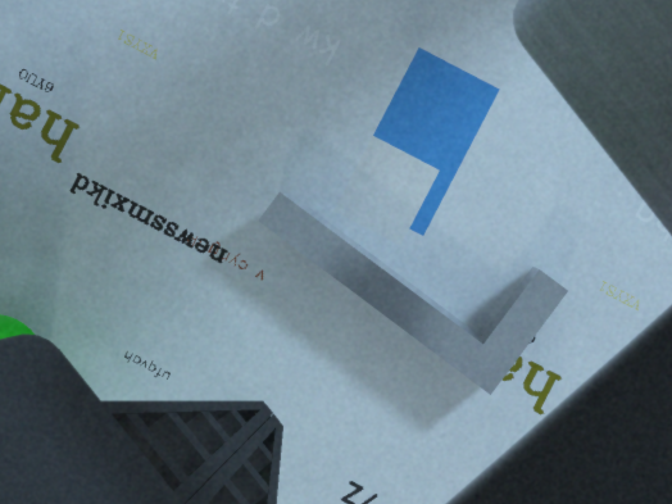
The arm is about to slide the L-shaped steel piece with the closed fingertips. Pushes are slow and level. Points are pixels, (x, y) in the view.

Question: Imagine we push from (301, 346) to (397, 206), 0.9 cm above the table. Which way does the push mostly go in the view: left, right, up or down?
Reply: up

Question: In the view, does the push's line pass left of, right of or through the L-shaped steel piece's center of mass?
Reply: Left of it

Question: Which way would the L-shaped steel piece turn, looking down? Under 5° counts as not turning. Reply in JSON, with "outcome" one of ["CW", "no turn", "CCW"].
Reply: {"outcome": "CW"}
